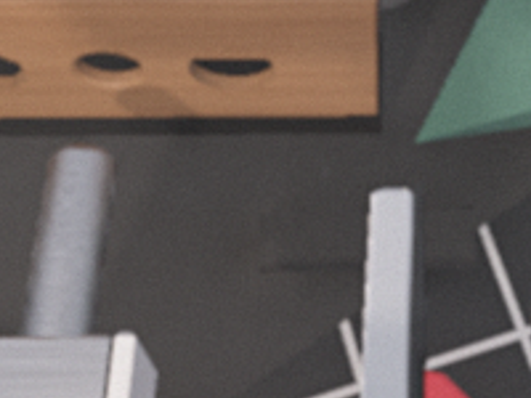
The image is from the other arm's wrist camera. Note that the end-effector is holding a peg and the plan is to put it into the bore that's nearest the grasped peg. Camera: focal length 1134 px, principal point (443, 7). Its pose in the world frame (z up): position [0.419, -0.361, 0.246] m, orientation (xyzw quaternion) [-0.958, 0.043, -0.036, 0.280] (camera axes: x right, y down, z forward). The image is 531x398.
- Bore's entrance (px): (108, 70)
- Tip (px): (85, 153)
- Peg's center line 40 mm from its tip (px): (50, 381)
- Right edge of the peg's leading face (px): (107, 155)
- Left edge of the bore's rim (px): (74, 66)
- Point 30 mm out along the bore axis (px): (86, 220)
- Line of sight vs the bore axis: 61°
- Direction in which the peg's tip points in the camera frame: [-0.03, -0.84, 0.54]
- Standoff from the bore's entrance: 17.9 mm
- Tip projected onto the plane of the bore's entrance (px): (98, 65)
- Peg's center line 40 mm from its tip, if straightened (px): (50, 381)
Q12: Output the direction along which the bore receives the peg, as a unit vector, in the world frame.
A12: [0.07, 1.00, 0.00]
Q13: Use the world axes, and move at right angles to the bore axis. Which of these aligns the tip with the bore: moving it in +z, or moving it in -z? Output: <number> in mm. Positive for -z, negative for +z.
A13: +1.9
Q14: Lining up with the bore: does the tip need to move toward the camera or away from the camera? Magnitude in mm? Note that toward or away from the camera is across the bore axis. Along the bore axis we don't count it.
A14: Away, 1.4 mm
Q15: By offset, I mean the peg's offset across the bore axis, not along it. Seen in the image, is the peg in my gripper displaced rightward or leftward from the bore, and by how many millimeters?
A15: Leftward, 2.0 mm
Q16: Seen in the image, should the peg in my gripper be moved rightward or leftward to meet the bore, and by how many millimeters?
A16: Rightward, 2.0 mm
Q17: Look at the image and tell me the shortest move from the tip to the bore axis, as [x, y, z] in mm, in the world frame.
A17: [1.5, -0.1, -1.9]
